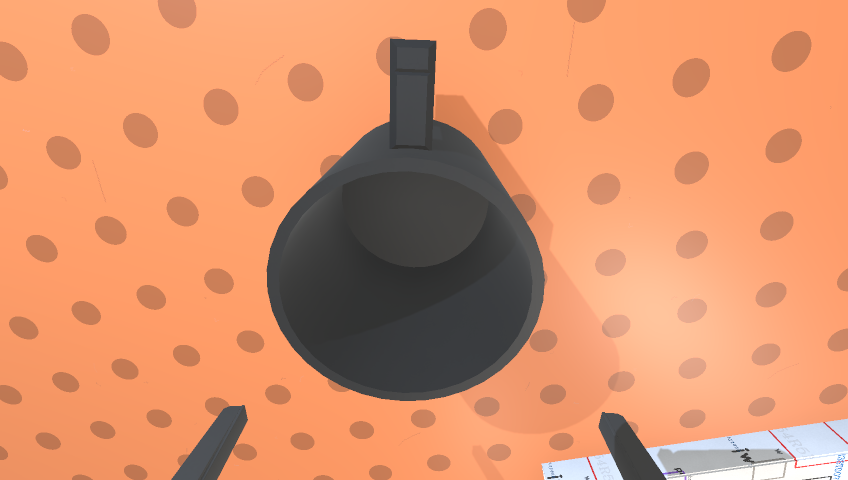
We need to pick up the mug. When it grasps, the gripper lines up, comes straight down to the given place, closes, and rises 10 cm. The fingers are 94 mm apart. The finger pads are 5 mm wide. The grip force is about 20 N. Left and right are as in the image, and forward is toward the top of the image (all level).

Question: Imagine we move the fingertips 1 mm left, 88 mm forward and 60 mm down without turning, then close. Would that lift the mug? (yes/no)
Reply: yes
